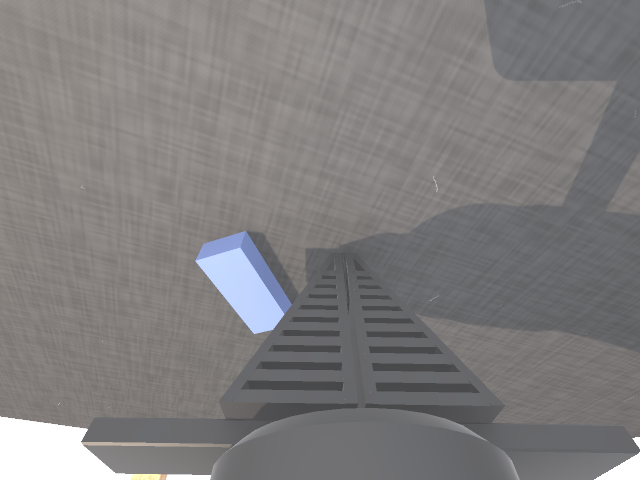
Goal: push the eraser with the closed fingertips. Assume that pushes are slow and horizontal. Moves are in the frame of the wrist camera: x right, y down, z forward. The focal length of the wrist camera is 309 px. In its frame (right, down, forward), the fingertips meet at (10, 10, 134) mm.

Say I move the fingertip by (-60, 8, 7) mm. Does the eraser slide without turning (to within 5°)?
No.

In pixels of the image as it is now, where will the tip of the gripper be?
(210, 280)

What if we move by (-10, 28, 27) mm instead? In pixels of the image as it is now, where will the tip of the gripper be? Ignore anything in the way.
(320, 313)
